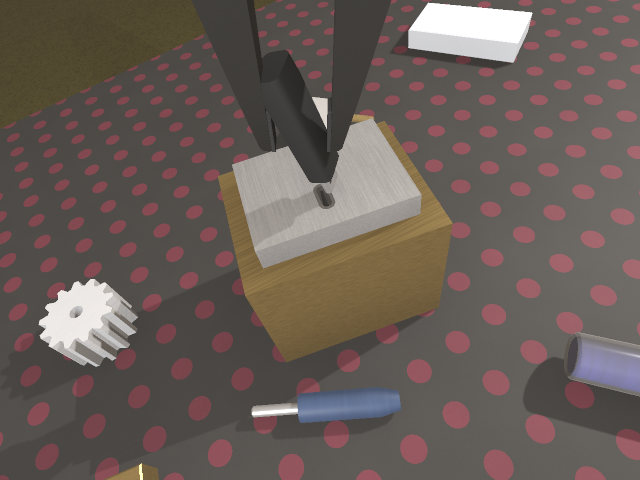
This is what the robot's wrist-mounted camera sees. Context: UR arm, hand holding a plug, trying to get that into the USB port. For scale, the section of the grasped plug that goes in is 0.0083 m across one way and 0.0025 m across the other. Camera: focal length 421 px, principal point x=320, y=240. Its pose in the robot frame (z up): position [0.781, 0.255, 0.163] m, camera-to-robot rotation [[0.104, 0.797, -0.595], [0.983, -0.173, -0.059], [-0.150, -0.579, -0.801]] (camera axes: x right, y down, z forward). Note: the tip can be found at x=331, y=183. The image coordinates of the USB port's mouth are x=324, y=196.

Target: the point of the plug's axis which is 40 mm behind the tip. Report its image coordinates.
x=276, y=77
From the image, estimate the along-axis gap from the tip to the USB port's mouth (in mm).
3.2 mm
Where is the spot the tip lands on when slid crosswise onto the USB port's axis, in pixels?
x=322, y=189
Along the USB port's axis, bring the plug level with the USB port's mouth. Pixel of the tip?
x=333, y=190
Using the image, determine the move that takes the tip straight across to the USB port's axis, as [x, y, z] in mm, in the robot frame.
[1.8, -3.1, 0.0]
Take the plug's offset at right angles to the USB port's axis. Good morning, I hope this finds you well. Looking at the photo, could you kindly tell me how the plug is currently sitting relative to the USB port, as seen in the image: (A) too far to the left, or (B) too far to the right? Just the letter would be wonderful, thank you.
B
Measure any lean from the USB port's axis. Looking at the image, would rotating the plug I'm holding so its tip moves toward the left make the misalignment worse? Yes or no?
No
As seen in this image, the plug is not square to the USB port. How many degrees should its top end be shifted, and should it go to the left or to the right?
12 degrees, to the right
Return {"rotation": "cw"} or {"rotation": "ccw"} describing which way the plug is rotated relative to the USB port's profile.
{"rotation": "cw"}
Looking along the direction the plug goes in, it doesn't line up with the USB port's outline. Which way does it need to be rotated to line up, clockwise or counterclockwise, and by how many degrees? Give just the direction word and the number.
counterclockwise 34
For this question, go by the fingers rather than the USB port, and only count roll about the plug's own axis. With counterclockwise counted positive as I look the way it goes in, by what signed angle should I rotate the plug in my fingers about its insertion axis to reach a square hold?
16°
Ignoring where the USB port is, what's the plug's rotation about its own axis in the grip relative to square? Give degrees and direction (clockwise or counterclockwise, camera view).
16° clockwise
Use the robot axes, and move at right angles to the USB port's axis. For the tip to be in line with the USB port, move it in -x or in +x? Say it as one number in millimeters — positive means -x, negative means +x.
-1.8
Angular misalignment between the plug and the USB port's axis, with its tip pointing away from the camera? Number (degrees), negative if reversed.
2
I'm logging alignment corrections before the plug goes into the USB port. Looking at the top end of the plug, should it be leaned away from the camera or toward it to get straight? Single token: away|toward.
away
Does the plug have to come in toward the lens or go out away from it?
in
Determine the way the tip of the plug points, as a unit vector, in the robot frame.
[-0.03, 0.21, -0.98]
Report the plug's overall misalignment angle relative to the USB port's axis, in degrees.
12°
